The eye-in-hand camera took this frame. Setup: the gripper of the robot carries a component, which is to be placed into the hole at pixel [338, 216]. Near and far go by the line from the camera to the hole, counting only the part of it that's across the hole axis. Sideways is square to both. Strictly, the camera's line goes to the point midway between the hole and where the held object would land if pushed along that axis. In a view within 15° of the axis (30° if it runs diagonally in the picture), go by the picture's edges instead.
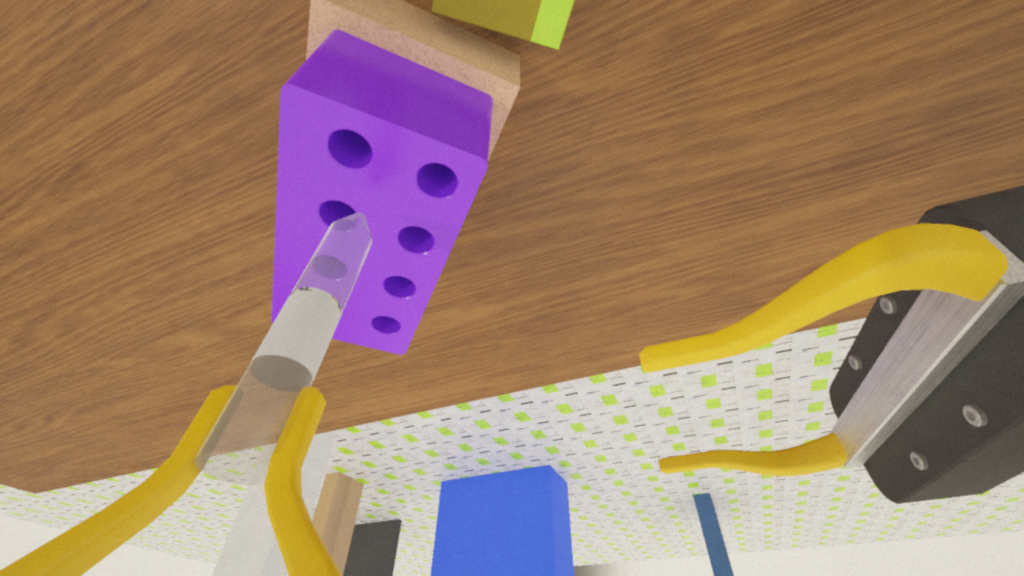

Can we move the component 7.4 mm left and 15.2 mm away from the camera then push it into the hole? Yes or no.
No. Swing the component's tail end 3° right and 5° away from the camera, pivoting on its tip. Then make that move, and guide it straight in.
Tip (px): (360, 216)
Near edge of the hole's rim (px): (343, 203)
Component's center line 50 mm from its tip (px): (313, 310)
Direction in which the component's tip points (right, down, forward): [0.01, -0.66, 0.75]
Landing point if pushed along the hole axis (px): (367, 198)
